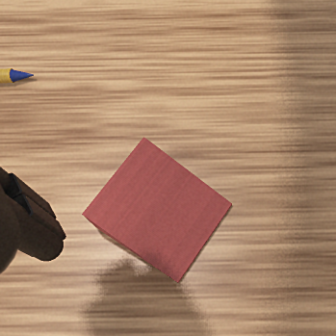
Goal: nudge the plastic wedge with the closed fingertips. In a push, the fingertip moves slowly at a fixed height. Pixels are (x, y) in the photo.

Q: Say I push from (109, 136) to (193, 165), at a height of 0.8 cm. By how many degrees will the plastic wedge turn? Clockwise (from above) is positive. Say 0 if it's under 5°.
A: 49
